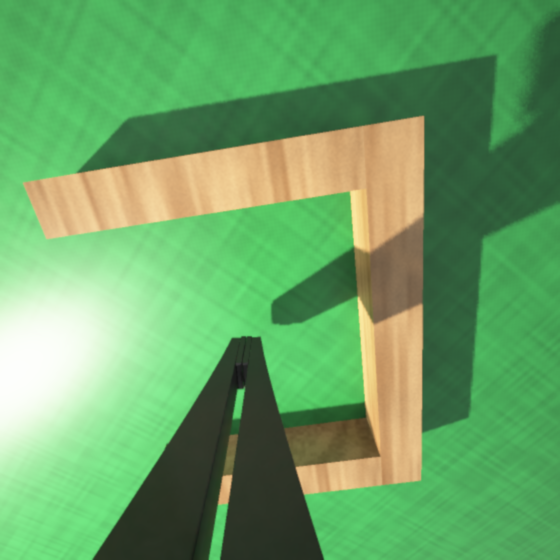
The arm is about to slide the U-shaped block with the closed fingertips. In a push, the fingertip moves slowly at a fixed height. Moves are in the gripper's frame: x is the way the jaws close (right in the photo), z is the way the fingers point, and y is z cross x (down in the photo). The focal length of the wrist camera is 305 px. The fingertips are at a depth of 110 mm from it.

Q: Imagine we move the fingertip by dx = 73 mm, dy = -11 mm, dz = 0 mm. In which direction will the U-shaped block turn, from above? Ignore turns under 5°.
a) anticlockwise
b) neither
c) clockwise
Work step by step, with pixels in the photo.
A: The push goes from (247, 347) to (455, 312).
In the photo, it goes mostly right.
The center of mass is at (302, 339).
The push's line passes through the center of mass.
Pushing right, through the center of mass, slides it with almost no turn.
Answer: b

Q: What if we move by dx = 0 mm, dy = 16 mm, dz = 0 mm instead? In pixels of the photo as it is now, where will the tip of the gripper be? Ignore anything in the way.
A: (250, 384)

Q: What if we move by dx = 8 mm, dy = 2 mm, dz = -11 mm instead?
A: (269, 371)
